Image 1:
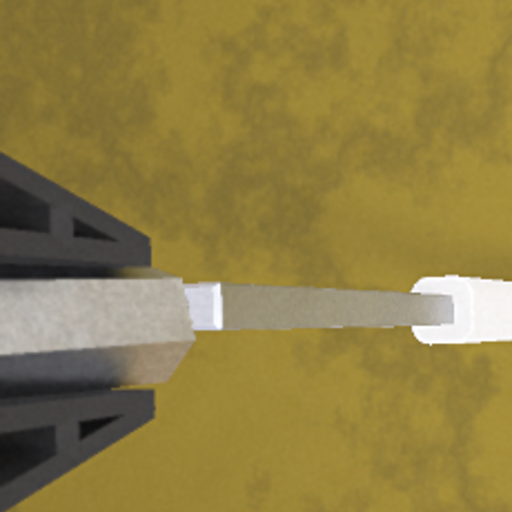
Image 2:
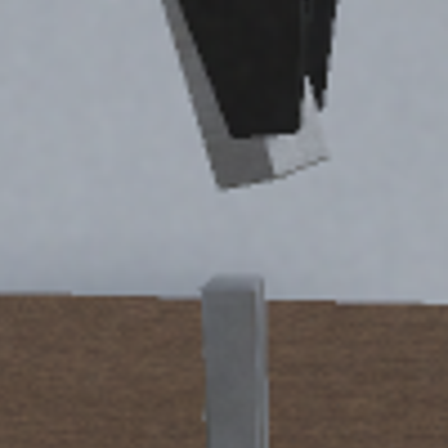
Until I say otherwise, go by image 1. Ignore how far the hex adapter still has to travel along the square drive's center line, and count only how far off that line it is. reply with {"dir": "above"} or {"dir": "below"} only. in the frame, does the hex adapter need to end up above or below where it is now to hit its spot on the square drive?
{"dir": "above"}

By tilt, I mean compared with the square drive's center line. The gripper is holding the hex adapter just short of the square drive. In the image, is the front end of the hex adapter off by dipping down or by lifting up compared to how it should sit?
up

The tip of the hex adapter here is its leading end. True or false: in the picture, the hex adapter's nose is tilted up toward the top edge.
True

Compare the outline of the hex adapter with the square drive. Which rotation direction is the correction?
Counterclockwise

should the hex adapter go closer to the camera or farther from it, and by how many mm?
farther from the camera, 5.2 mm

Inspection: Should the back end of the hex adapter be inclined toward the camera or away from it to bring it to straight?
The back end should be inclined 14° toward the camera.
